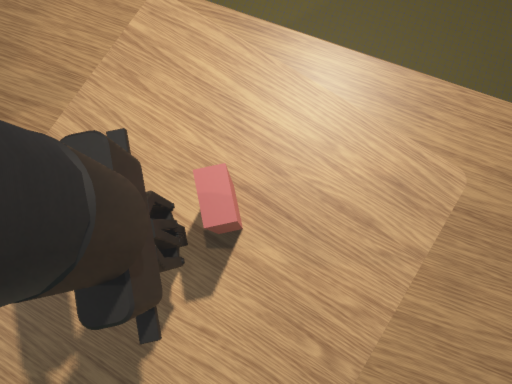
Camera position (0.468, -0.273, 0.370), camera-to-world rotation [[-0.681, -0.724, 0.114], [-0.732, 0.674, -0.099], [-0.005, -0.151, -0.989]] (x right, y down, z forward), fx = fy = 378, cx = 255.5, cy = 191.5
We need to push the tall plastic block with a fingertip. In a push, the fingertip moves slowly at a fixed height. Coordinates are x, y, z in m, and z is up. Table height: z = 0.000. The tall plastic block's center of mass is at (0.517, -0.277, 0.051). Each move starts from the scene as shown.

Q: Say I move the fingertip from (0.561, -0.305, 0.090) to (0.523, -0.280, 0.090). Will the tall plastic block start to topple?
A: Yes.

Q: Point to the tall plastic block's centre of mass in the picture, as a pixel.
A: (221, 203)

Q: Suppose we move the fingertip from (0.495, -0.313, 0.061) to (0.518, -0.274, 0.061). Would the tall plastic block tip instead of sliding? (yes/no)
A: yes
